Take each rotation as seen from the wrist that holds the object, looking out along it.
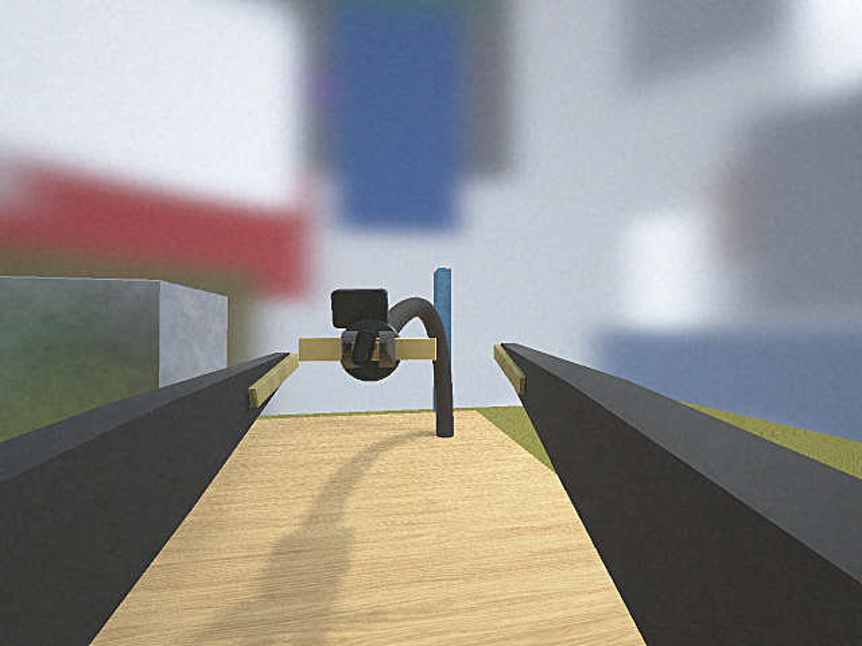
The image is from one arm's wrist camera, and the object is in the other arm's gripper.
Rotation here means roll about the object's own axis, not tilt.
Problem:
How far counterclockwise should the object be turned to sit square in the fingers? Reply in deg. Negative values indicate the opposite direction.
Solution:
-12.3
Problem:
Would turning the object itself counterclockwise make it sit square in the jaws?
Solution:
No
